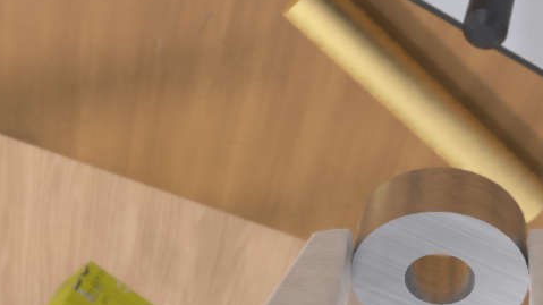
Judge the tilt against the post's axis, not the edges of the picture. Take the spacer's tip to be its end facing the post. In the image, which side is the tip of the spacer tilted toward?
Left
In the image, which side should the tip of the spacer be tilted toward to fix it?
Right
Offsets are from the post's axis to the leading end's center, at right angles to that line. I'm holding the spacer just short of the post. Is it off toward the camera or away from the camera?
It's off toward the camera.
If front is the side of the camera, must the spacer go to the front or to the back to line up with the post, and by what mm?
To the back, 0.8 mm.
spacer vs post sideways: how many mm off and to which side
0.8 mm, right
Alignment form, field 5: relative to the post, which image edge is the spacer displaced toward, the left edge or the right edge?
Right edge
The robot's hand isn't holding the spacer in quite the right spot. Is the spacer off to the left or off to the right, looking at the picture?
It's off to the right.
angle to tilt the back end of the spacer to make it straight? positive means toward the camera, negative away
-2°
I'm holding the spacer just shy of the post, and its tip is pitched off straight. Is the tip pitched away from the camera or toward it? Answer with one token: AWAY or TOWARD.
AWAY
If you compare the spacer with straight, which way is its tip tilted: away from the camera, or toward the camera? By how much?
Away from the camera, 2 degrees
